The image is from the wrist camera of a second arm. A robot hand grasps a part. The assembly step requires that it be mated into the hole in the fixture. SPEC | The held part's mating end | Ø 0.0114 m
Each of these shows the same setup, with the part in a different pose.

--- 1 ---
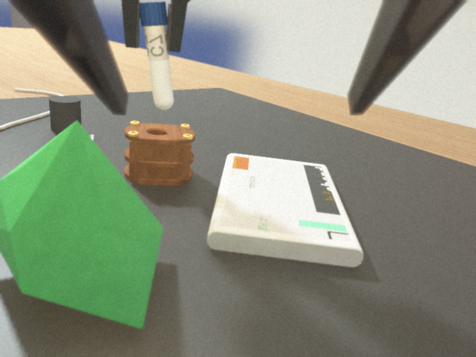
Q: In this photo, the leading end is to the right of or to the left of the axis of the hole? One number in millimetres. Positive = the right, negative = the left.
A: +4

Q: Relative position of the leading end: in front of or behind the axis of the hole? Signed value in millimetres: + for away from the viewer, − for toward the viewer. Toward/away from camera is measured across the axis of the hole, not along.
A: -1

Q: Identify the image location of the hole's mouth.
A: (157, 131)

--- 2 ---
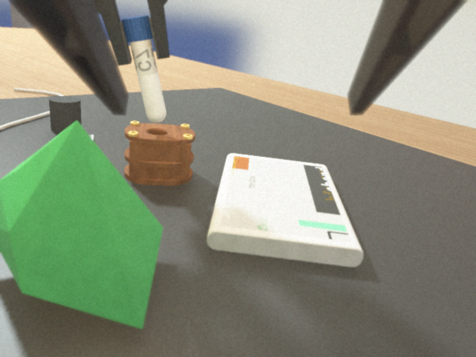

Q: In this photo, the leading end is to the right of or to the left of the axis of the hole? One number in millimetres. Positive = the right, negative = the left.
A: 0

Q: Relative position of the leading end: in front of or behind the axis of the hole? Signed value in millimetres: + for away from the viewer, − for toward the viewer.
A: -3

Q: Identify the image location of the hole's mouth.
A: (157, 131)

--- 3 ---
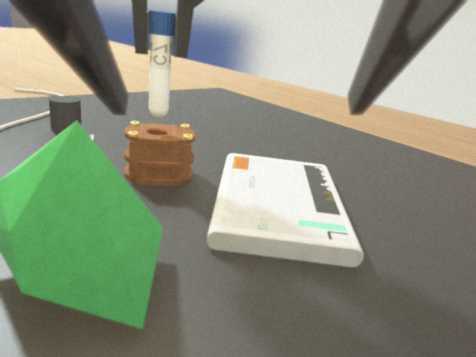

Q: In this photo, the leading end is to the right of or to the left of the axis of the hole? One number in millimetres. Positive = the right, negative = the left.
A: 0

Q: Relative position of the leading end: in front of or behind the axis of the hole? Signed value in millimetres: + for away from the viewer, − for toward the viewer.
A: 0

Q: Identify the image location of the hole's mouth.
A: (157, 131)

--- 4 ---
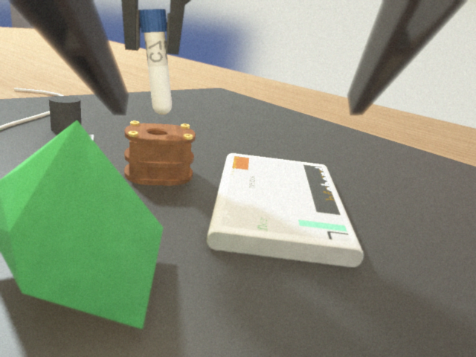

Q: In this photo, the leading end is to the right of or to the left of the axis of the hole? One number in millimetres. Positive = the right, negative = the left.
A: +3

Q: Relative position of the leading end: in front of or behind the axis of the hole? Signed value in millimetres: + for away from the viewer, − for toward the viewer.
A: +2

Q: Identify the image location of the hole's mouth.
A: (157, 131)

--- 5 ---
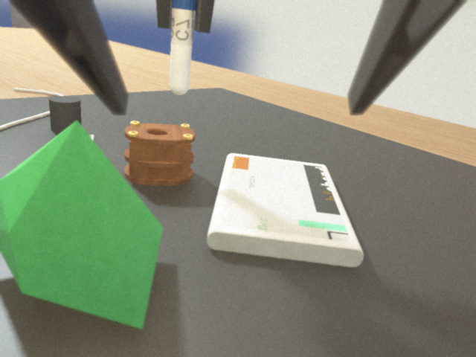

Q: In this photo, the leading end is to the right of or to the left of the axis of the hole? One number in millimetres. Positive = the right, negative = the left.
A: +11

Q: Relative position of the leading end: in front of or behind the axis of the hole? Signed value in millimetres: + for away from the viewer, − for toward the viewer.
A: 0

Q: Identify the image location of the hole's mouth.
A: (157, 131)

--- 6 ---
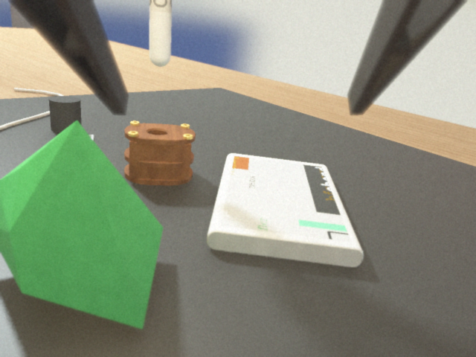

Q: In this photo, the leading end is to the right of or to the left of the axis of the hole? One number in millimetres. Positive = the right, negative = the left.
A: 0

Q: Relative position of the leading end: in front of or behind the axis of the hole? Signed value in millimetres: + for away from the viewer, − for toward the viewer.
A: -2

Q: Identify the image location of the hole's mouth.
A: (157, 131)
